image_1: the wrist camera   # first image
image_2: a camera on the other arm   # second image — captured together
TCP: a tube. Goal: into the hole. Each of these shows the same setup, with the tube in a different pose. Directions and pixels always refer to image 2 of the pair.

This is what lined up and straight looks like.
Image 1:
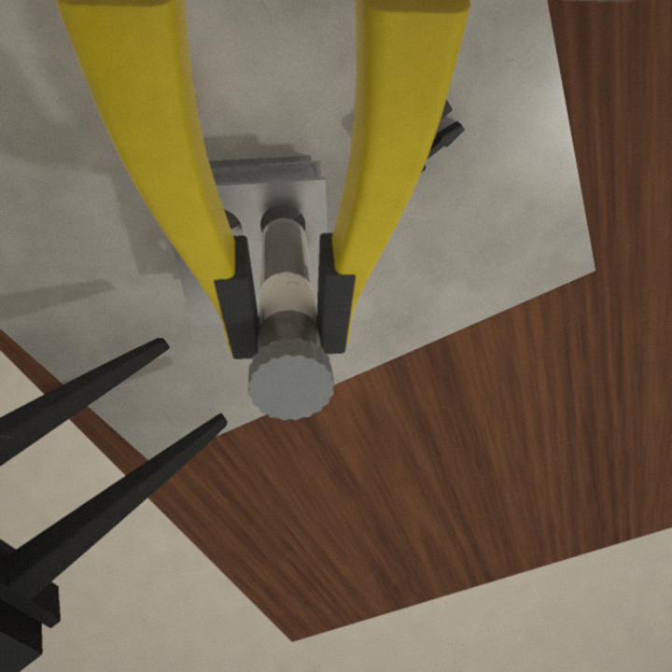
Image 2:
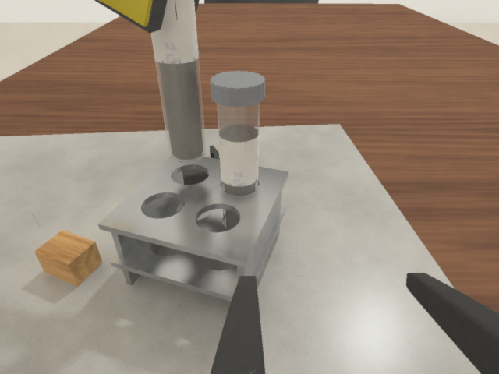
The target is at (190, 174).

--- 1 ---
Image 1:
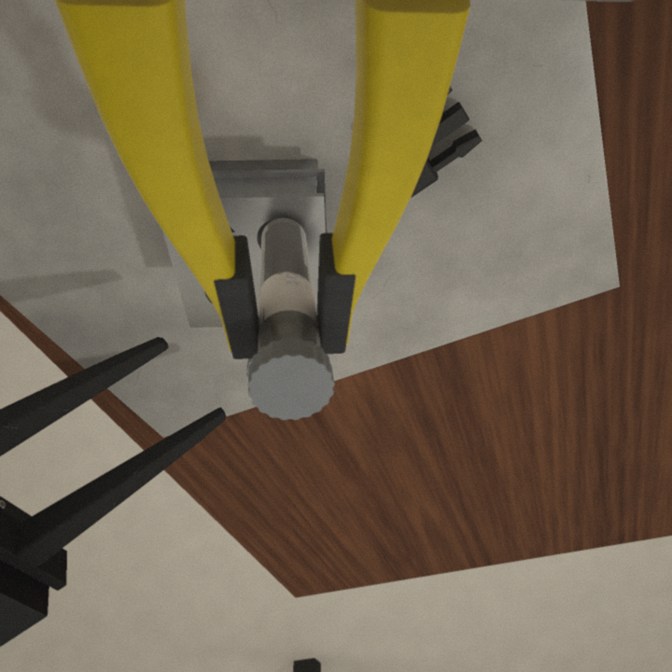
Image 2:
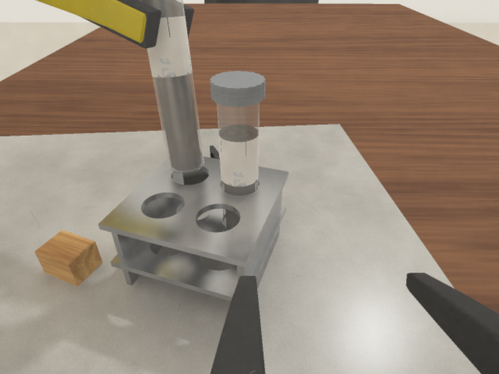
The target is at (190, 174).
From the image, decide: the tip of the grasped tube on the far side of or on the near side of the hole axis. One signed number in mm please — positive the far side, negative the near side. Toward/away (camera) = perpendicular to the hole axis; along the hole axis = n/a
2.9
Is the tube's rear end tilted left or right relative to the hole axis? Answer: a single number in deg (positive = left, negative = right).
2

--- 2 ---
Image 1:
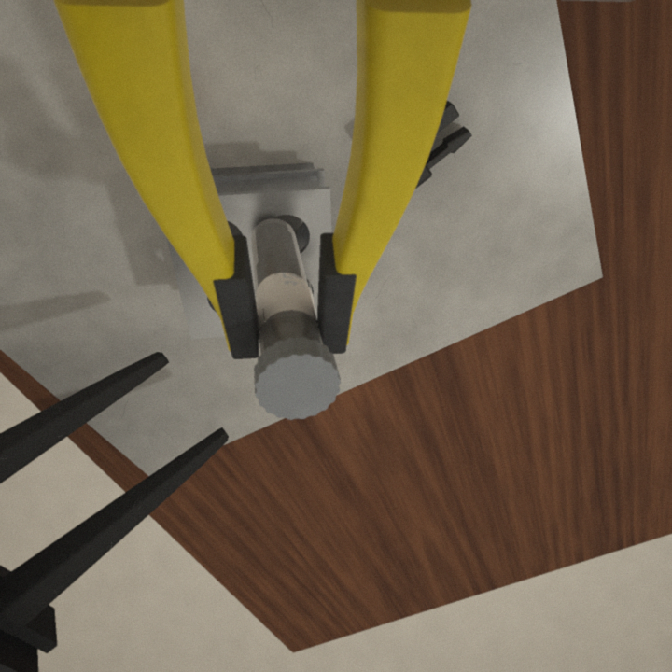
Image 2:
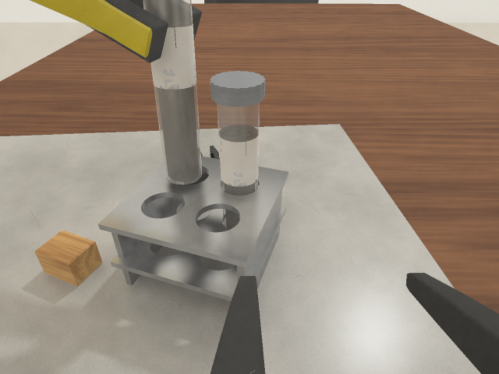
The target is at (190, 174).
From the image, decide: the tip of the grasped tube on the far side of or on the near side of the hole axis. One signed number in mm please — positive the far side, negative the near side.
-4.2
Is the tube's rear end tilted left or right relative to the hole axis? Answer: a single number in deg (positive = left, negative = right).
-2

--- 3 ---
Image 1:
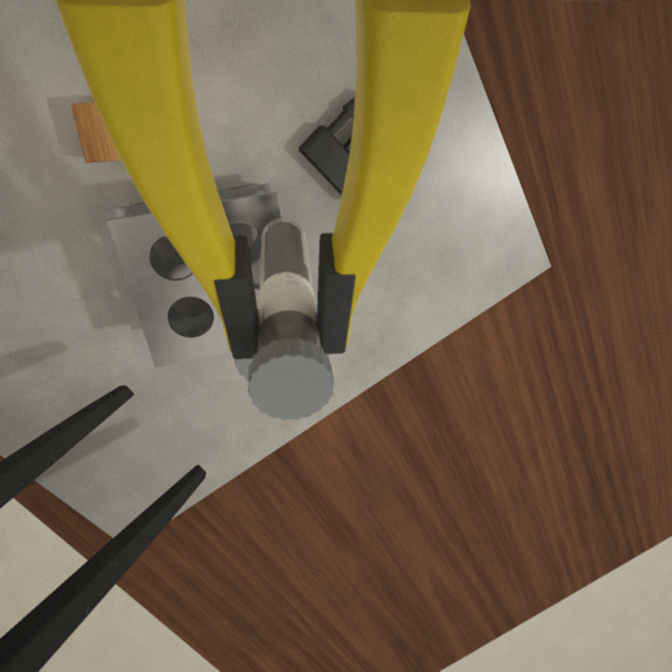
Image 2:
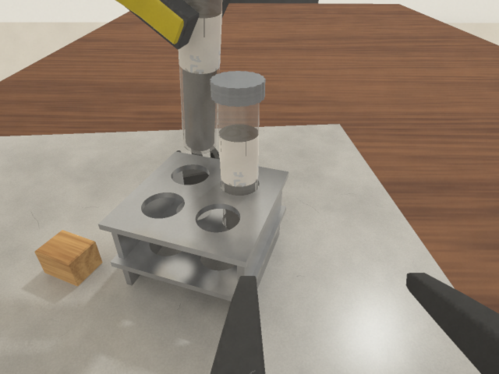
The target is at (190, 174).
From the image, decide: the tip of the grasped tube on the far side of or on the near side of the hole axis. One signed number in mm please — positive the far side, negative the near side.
16.3
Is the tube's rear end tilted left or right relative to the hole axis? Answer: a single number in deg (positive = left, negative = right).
-4
